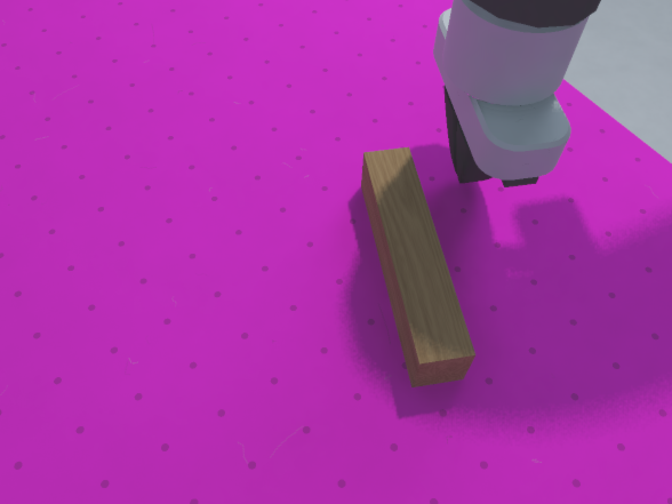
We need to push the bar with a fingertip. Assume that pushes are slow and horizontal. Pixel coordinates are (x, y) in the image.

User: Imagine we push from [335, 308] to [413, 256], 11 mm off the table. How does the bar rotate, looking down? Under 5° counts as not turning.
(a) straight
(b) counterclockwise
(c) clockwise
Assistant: a

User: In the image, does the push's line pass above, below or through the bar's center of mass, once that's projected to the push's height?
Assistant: Through it

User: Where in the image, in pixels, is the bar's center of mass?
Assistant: [410, 258]

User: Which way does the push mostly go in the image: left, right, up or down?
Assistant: right
